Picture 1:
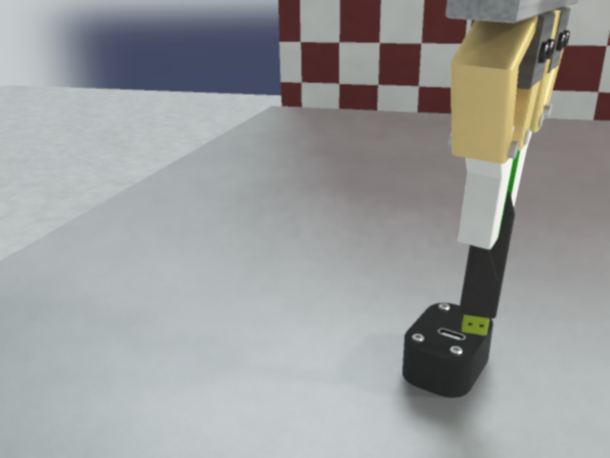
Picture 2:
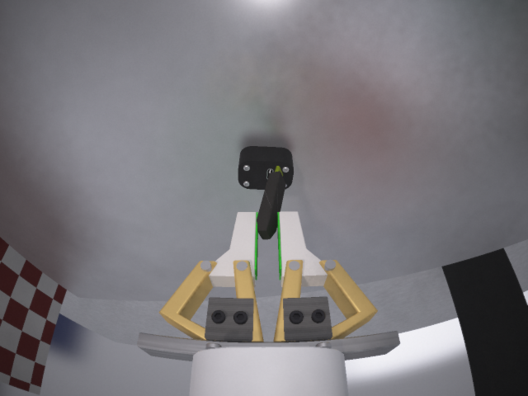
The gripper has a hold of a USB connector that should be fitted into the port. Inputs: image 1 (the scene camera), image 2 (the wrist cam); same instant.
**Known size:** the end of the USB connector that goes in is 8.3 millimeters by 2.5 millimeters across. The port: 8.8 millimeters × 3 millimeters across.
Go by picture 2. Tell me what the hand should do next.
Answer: Tilt the USB connector's rear end 11° to the right, pivoting on its tip. Roll it 24° clockwise, as seen from its rear end. Move the USB connector 6 mm to the left and 8 mm away from the viewer. Then slide it straight in.

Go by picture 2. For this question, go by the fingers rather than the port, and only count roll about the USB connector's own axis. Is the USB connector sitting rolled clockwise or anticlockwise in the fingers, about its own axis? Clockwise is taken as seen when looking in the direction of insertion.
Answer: anticlockwise

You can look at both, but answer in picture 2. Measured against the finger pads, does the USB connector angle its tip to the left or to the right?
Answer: right

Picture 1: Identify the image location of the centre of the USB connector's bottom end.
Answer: [473, 332]

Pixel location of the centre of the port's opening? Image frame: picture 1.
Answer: [451, 334]

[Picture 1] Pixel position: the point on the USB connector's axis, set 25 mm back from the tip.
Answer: [486, 260]

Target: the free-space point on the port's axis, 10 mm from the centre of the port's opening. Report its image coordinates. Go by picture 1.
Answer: [453, 309]

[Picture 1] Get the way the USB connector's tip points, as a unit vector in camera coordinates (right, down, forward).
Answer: [-0.09, 0.96, 0.25]

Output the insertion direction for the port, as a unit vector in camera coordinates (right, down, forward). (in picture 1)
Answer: [0.02, 0.92, 0.40]

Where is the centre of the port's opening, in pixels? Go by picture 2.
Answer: [269, 174]

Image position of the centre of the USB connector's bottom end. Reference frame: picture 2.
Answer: [279, 170]

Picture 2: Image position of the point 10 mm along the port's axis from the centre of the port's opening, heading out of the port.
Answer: [270, 185]

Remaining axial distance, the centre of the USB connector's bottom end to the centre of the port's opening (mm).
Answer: 7 mm

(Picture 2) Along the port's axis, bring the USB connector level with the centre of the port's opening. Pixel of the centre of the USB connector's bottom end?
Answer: [279, 163]

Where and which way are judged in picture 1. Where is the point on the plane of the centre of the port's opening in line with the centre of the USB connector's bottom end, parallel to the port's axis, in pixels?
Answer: [471, 349]
